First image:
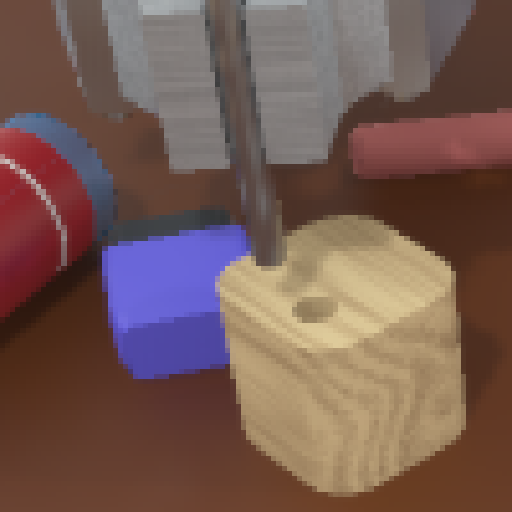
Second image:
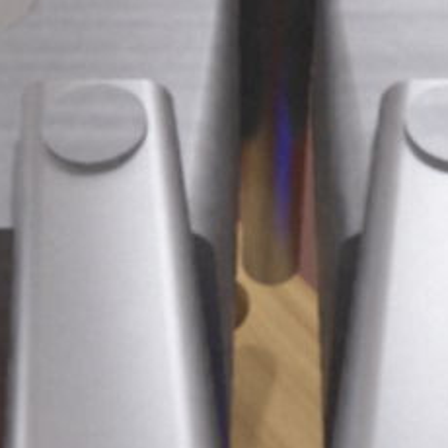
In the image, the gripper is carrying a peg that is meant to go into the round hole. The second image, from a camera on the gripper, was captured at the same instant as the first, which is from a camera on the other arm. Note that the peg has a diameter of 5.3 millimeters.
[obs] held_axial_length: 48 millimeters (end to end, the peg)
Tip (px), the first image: [271, 261]
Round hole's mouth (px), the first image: [314, 308]
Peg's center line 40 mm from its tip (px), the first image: [224, 15]
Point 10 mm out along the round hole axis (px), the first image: [306, 253]
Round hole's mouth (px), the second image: [213, 305]
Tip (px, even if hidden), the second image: [270, 264]
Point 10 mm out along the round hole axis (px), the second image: [208, 246]
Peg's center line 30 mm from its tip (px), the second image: [276, 22]
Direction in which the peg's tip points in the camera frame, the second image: [-0.02, 0.70, 0.72]
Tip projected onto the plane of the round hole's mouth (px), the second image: [271, 313]
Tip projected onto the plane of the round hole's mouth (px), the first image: [278, 307]
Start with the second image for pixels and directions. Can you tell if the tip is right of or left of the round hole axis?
Right
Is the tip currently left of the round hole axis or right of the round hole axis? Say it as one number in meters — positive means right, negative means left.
0.006
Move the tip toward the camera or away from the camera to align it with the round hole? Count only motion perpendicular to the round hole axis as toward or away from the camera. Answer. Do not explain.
Away
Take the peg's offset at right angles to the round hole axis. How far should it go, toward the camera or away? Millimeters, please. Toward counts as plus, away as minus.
-1 mm
